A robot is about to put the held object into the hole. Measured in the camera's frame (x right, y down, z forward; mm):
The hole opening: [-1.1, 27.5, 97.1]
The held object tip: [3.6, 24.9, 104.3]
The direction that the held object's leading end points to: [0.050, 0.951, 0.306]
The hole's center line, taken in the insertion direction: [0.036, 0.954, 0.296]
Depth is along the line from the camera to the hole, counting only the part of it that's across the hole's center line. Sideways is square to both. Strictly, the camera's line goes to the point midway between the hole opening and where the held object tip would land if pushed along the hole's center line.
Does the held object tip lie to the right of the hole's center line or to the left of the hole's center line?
Right

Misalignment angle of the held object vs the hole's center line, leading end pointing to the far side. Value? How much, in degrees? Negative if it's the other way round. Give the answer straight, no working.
1

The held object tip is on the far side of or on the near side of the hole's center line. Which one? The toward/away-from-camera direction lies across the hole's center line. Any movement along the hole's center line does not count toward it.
Far side

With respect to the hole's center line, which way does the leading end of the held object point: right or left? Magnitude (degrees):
1° right
